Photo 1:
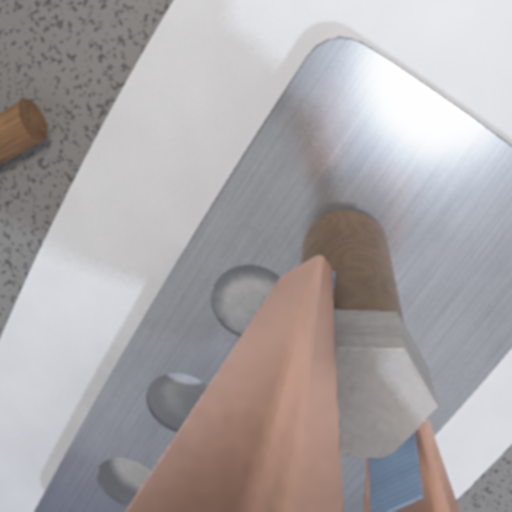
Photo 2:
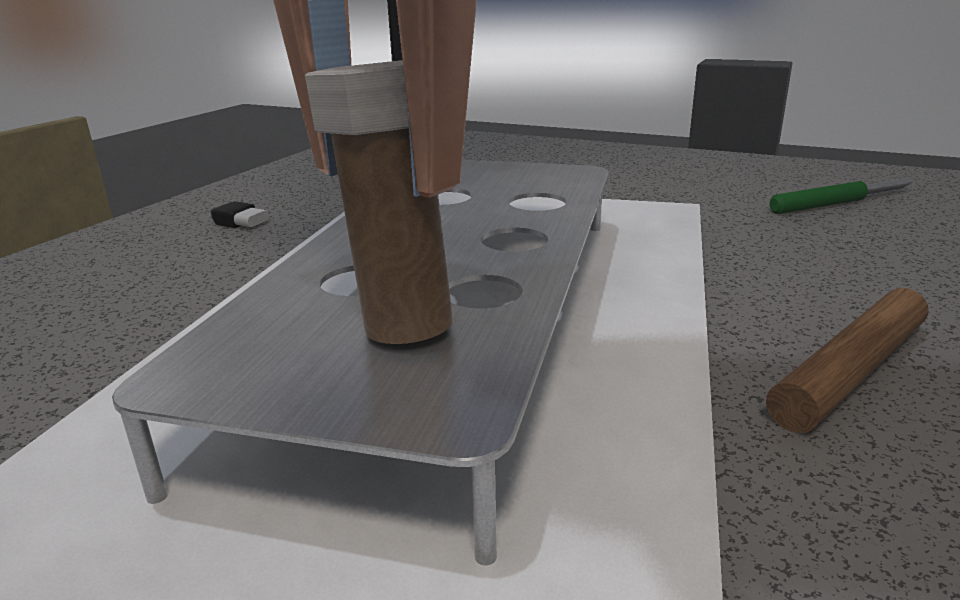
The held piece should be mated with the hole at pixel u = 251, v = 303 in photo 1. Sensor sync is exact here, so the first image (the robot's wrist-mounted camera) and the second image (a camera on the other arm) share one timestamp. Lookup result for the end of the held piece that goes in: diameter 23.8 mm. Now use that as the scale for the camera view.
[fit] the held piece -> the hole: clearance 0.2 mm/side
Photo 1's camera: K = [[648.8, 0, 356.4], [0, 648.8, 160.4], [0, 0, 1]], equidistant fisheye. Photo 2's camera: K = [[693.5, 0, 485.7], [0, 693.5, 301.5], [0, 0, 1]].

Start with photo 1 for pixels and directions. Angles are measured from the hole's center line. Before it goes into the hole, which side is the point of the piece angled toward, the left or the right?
It's angled toward the left.

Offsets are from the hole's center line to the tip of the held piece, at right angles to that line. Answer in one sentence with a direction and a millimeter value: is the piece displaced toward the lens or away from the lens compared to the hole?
It is displaced 23.1 mm toward the lens.

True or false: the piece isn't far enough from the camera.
True

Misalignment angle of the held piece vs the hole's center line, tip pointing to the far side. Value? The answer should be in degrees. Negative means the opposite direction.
-4.0
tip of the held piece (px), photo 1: [345, 250]
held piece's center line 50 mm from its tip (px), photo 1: [351, 356]
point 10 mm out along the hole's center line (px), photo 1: [246, 319]
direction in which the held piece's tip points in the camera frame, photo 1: [-0.04, -0.31, 0.95]
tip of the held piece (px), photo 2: [409, 324]
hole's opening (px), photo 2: [482, 290]
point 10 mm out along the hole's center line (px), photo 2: [481, 260]
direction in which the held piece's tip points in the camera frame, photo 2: [0.09, 0.92, 0.38]
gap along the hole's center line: 2.3 mm
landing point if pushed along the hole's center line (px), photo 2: [409, 331]
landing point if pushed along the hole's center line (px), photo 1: [345, 247]

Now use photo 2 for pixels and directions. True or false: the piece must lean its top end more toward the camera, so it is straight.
True

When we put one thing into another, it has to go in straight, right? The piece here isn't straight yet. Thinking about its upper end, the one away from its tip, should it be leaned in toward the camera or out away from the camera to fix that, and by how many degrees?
In toward the camera, 3.9 degrees.

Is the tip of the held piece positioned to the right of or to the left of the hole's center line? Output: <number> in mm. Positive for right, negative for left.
-21.5

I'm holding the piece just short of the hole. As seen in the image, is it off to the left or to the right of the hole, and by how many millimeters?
To the left, 21.5 mm
